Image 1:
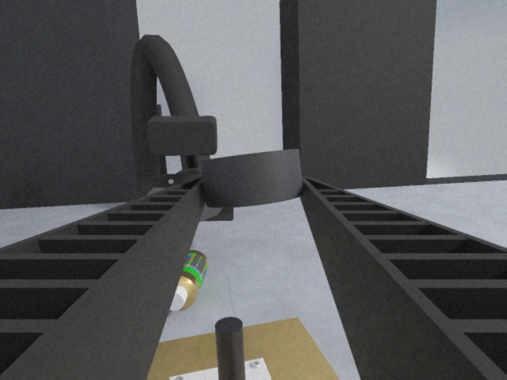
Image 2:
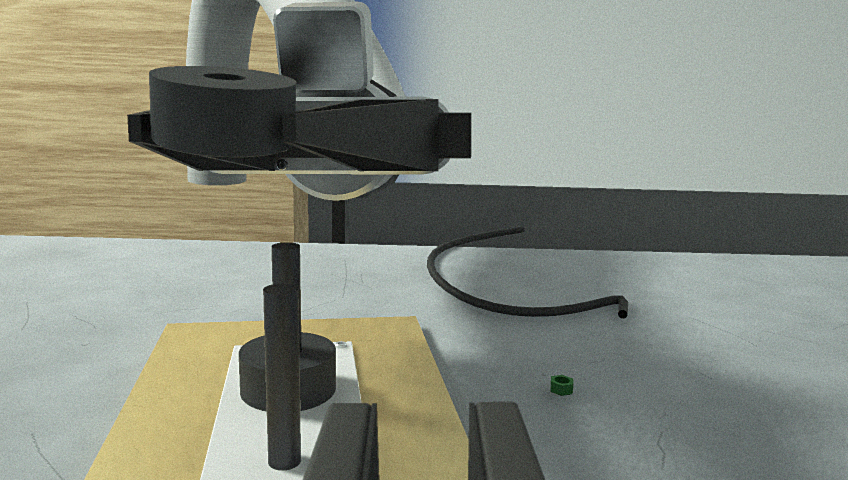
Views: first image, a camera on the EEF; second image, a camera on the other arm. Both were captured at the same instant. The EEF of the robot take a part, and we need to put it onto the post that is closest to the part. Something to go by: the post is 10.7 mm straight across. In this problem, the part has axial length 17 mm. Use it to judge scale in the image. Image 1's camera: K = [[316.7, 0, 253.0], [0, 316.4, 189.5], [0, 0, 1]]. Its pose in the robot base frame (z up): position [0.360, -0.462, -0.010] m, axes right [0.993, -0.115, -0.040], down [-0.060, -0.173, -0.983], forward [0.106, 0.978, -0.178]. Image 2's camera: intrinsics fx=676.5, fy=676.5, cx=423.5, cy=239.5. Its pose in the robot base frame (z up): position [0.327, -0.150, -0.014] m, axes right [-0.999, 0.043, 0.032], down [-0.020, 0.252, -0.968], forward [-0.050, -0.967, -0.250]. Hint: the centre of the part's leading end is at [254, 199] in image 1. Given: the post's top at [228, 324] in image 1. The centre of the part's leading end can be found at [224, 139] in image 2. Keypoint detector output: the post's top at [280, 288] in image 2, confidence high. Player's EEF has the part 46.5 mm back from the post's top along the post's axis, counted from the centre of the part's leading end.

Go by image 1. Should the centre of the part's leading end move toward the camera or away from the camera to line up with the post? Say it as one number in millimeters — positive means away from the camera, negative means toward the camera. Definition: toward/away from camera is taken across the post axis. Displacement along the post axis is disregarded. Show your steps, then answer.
Image 1: leading end at [254, 199], post at [228, 324]
Image 2: leading end at [224, 139], post at [280, 288]
Let g be the gap along the axis, d the offset away from image 1's camera, and s the offset to the right in image 1
s ≈ 12.5 mm
In image 1 it looks 44.0 mm out along the axis: 0.84 g + 0.54 d - 0.03 s = 44.0
In image 2 it looks 41.8 mm out along the axis: 0.95 g - 0.31 d + 0.07 s = 41.8
Solving: g = 46.4 mm, d = 10.1 mm
Final answer: -10.1
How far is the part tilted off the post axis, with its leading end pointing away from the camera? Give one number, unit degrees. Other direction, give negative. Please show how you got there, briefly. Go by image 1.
If it were straight, the part would be seen about 78° from end-on
It's seen about 84° from end-on
Its top leans 84 - 78 = 6° away from the camera, so its leading end points toward the camera
Final answer: -6
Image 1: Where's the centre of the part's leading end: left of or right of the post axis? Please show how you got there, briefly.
Leading end at [254, 199], post at [228, 324]
Gap along the axis ≈ 46.5 mm
Pushed straight on, it lands at [259, 308]
Its miss has a component of 31.2 px right
Scale that way ≈ 2.5 px/mm
Offset = 31.2 / 2.5 = 12.5 mm
Final answer: right
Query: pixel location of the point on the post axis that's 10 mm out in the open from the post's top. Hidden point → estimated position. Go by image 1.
[227, 300]
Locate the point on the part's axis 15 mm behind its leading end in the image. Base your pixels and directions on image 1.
[250, 161]
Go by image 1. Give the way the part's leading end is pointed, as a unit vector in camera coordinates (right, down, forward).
[0.12, 0.99, 0.08]
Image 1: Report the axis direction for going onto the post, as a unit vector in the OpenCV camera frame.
[0.04, 0.98, 0.18]
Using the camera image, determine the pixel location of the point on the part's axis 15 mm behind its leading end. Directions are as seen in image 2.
[224, 85]
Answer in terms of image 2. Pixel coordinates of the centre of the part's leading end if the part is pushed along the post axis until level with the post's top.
[231, 298]
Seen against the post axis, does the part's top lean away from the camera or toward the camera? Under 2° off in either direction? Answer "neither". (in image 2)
toward
